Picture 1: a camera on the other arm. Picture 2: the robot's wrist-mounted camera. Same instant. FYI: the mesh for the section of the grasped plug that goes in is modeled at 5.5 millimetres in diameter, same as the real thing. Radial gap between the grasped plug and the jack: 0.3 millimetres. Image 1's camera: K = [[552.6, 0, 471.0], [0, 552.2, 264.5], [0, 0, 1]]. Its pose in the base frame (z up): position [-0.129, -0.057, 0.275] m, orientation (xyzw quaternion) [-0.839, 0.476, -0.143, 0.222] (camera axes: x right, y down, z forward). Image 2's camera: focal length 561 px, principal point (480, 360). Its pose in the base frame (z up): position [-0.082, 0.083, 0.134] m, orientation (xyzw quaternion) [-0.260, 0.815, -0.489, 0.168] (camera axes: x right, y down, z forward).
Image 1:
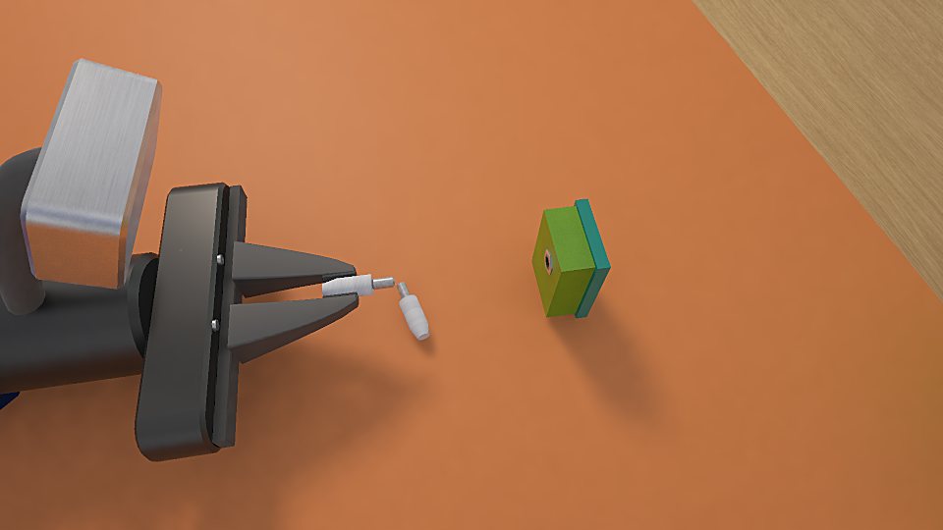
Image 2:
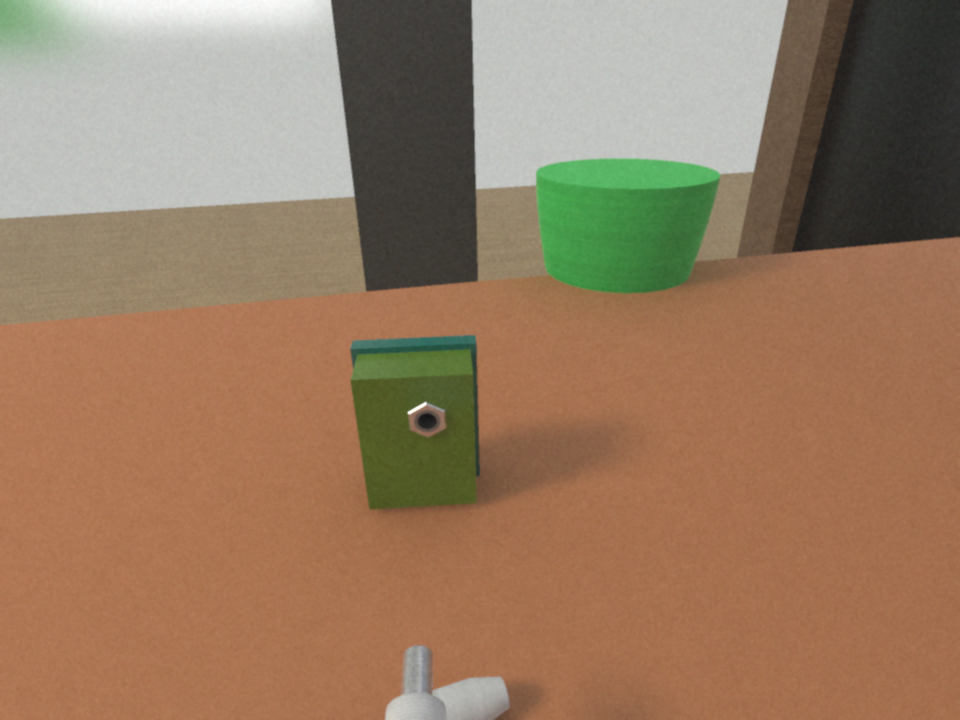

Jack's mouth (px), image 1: (547, 262)
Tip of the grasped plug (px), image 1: (394, 281)
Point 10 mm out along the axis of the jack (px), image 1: (528, 264)
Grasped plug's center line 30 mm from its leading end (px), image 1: (332, 289)
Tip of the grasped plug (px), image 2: (418, 651)
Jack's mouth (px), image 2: (427, 421)
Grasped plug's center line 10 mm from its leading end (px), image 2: (416, 705)
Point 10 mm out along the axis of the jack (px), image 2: (426, 440)
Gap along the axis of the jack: 76.9 mm
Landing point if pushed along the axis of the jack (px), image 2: (426, 421)
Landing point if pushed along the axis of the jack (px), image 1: (547, 262)
